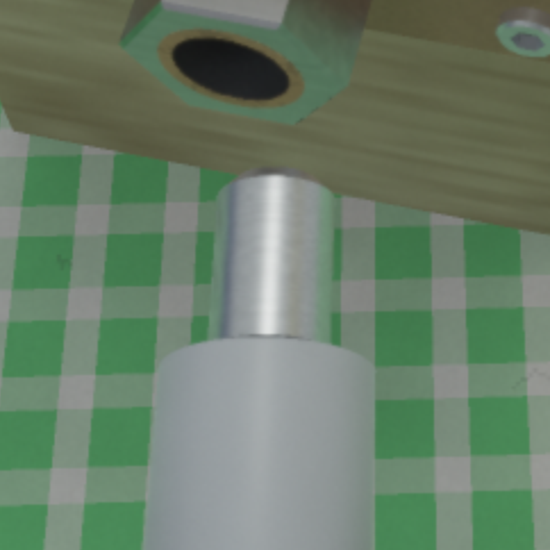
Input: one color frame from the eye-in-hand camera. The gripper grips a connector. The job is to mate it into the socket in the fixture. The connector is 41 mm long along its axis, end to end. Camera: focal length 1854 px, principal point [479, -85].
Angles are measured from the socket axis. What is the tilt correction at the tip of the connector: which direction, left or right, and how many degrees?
Right, 12.6°
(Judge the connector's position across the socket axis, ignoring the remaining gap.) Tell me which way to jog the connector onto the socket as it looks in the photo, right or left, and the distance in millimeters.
Left, 5.7 millimeters
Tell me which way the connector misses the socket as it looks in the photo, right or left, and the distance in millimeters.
Right, 5.7 millimeters
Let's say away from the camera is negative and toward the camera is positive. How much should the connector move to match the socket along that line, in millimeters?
+2.1 mm
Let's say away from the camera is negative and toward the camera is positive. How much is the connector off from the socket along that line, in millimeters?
-2.1 mm
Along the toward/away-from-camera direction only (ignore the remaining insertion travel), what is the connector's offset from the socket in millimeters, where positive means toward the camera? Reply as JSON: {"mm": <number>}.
{"mm": -2.1}
